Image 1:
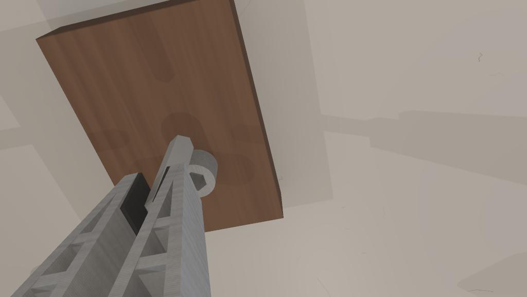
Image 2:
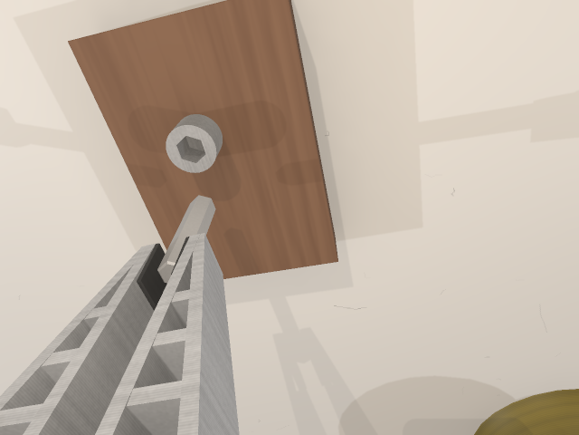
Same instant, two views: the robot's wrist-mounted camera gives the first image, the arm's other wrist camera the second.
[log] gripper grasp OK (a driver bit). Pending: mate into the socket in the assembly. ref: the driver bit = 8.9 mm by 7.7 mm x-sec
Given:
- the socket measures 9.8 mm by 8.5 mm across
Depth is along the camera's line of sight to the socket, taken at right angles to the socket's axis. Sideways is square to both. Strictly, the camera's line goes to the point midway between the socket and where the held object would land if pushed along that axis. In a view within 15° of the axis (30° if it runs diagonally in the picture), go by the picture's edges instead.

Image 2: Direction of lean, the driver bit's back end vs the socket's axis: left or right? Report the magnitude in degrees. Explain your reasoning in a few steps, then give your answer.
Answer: Leading end at (203, 205)
10 mm back along its center line: (196, 220)
If it were straight, that would be at (196, 220)
The difference has a component of 0.1 px right
At about 3.13 px/mm, that's 0.1 / 3.13 = 0.0 mm
Its back end leans asin(0.0 / 10) = 0° that way
Final answer: 0 degrees

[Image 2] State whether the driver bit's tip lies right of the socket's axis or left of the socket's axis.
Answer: right

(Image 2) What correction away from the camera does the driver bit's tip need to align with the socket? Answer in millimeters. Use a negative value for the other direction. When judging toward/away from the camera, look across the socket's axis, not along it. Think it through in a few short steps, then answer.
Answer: Image 2: leading end at (203, 205), socket at (191, 149)
Image 1: leading end at (182, 144), socket at (194, 181)
Let g be the gap along the axis, d the offset away from image 2's camera, and s the offset to the right in image 2
s ≈ 12.1 mm
In image 2 it looks 13.7 mm out along the axis: 0.45 g + 0.89 d - 0.09 s = 13.7
In image 1 it looks -12.6 mm out along the axis: 0.6 g - 0.77 d - 0.21 s = -12.6
Solving: g = 2.8 mm, d = 15.2 mm
Final answer: -15.2

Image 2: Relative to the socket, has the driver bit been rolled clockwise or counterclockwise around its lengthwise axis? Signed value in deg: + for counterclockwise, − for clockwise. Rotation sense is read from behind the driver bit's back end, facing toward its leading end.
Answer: 2
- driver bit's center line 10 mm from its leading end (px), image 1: (177, 158)
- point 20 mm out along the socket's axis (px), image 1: (187, 214)
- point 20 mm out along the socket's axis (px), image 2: (173, 176)
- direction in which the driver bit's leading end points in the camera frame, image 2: [0.03, -0.52, 0.85]
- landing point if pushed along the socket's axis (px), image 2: (205, 201)
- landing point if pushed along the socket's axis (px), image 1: (183, 140)

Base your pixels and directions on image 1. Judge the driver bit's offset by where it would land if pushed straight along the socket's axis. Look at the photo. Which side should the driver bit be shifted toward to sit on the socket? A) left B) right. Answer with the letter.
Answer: B
